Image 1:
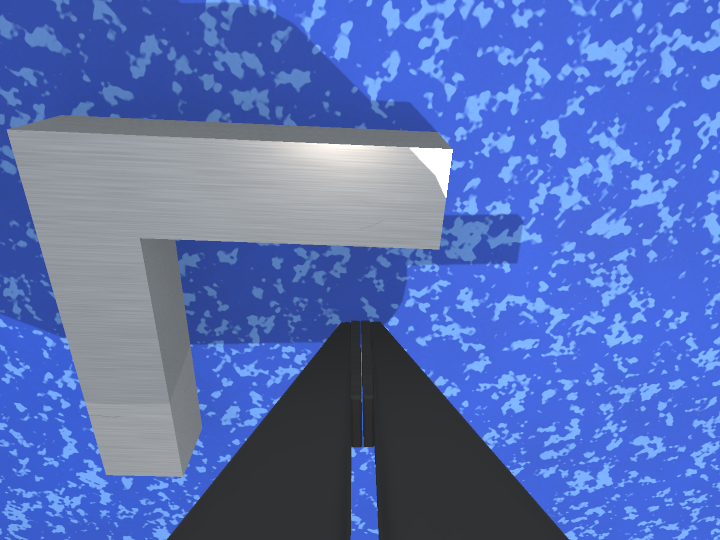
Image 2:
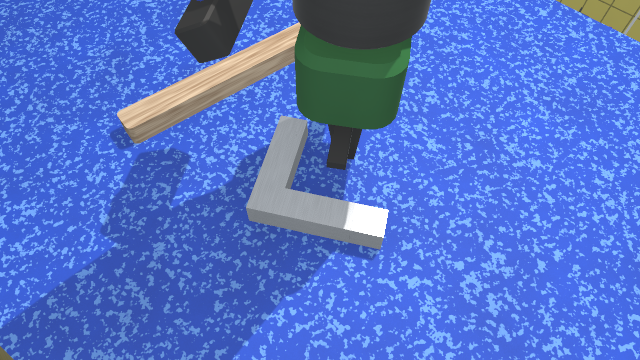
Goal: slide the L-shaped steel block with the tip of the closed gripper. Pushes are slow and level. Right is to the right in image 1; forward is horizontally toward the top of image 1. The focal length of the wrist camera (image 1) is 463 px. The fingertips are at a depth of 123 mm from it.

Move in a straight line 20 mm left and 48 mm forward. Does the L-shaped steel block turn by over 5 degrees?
Yes.

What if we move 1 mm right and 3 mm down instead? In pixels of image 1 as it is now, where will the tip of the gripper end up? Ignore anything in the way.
(362, 336)
